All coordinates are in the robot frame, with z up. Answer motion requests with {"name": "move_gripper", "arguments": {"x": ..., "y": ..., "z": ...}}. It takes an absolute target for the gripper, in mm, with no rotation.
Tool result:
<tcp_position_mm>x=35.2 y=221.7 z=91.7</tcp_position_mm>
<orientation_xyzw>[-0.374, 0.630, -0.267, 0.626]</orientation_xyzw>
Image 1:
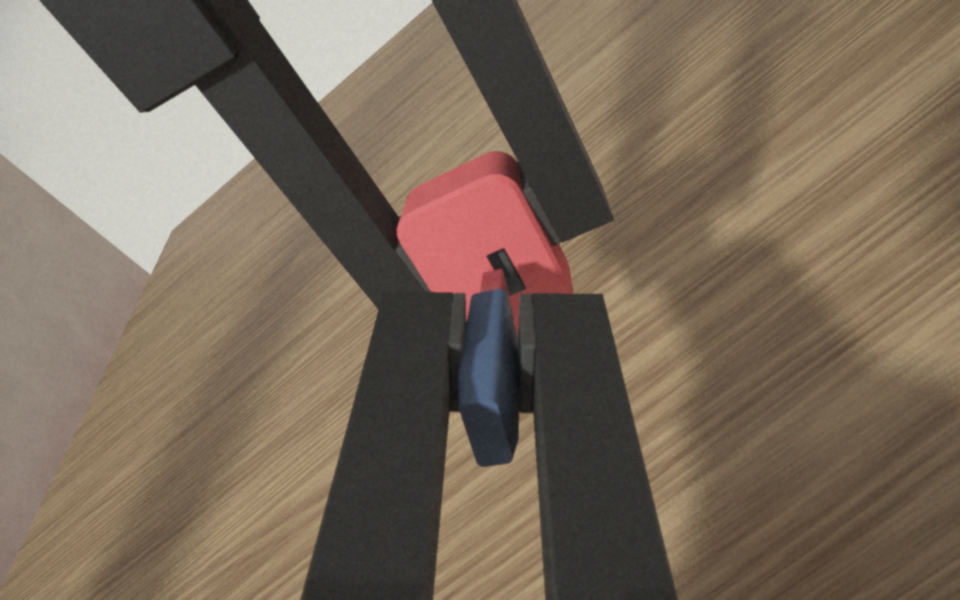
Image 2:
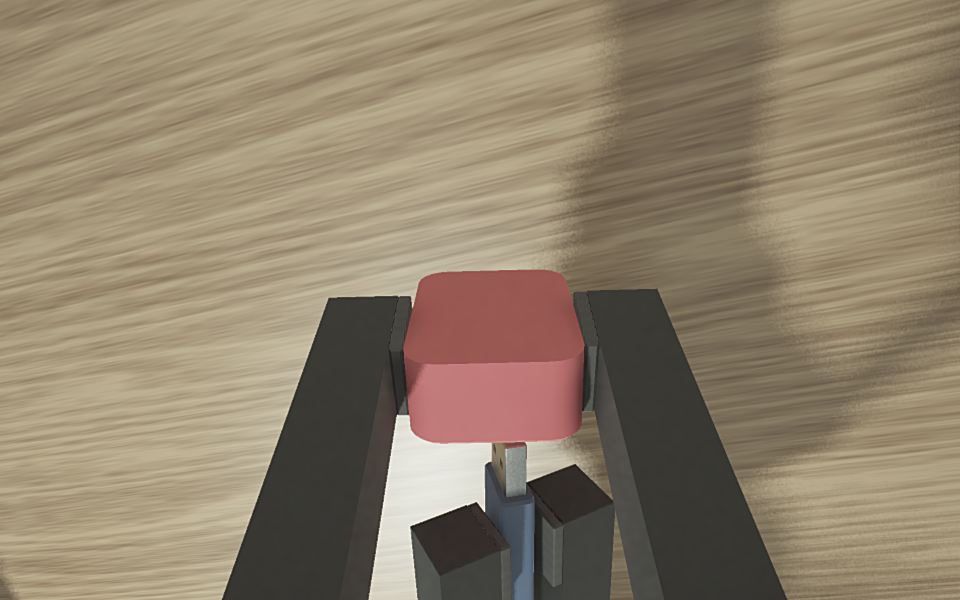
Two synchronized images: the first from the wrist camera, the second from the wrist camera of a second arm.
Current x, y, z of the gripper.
x=35.2 y=221.7 z=91.7
